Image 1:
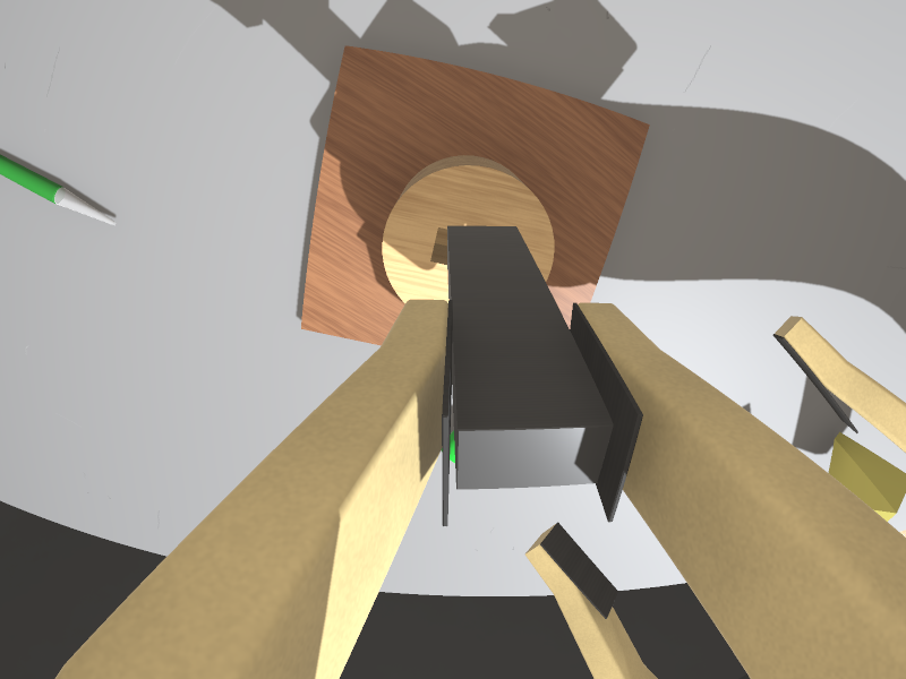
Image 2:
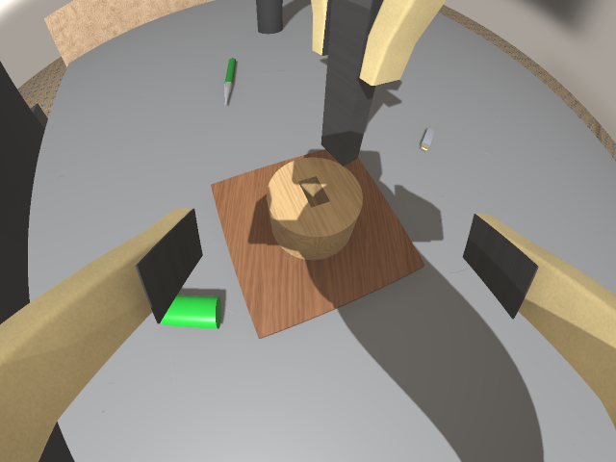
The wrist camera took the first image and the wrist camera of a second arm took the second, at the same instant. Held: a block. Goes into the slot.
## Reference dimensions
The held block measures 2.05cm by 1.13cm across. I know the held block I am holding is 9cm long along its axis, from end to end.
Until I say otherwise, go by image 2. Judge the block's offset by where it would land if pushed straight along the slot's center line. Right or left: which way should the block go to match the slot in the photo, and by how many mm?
Left, 12 mm
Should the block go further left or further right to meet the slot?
left
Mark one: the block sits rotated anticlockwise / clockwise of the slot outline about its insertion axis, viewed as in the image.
anticlockwise
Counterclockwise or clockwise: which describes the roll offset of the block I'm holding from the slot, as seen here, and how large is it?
Counterclockwise, 13°.
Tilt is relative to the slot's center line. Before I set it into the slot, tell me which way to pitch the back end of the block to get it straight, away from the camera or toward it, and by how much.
Away from the camera by 2°
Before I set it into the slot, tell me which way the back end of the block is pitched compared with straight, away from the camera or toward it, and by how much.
Toward the camera by 2°
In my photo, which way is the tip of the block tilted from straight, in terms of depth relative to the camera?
Away from the camera
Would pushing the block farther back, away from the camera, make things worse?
Yes
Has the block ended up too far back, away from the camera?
Yes
